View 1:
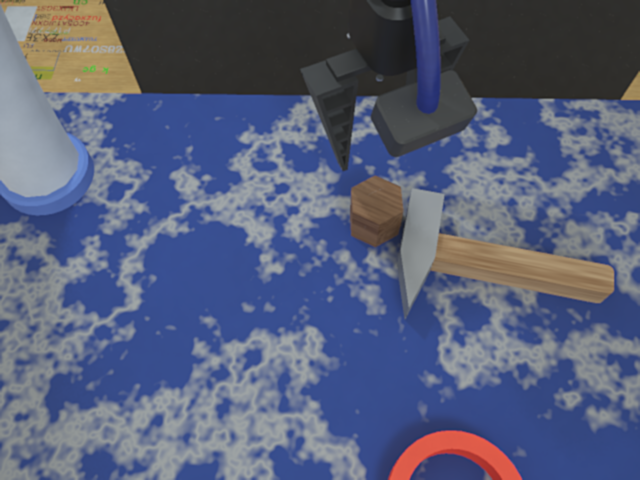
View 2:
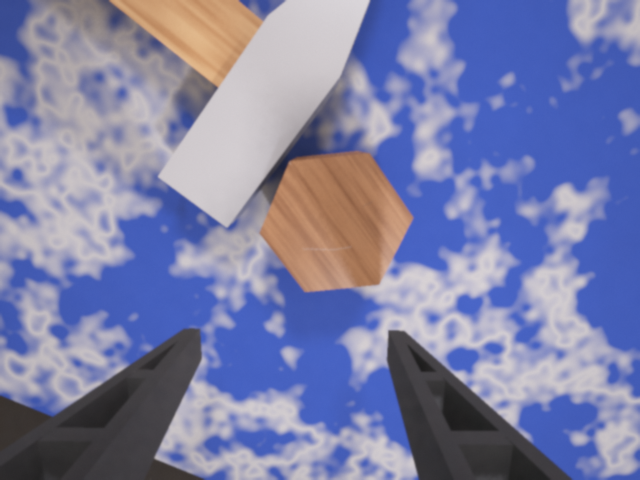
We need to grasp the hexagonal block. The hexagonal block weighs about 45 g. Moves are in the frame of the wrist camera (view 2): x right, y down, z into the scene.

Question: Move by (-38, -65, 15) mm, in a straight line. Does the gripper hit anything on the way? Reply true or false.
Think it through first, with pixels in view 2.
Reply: Path of the gripper's tip: (294, 344) to (186, 144)
Height above the table: 62 mm to 32 mm
After 49 mm, a finger hits the hexagonal block at (308, 195).
Answer: true

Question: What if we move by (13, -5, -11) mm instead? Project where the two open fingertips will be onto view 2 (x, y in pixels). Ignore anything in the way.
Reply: (237, 335) and (442, 337)

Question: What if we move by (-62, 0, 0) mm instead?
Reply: (0, 343) and (186, 345)

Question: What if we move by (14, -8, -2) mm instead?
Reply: (244, 319) and (433, 321)

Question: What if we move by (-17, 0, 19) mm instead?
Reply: (168, 329) and (329, 331)
